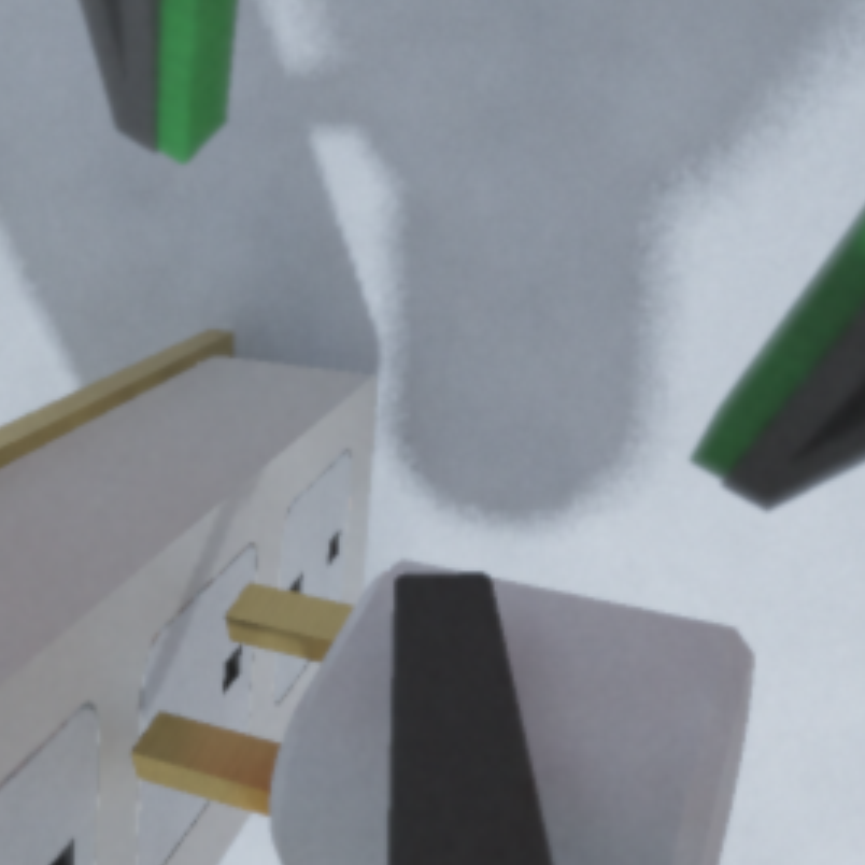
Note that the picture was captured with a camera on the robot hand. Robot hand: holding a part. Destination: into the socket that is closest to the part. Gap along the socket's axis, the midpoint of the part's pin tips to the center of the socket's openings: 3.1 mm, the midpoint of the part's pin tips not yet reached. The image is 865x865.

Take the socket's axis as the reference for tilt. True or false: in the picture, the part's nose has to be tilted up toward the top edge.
False

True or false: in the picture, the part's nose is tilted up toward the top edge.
True

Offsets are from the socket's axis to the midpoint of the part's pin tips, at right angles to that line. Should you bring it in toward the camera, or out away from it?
Out away from it

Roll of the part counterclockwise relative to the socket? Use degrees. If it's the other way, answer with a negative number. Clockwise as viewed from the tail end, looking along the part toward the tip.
21

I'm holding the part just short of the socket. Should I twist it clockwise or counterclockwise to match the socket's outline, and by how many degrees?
Clockwise, 21 degrees.

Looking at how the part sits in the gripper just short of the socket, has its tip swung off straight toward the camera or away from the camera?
Its tip has swung 7° away from the camera.
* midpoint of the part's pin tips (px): (193,673)
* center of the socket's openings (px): (202,703)
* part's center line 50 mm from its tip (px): (631,785)
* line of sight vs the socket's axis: 73°
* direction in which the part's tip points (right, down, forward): [-0.91, -0.15, 0.38]
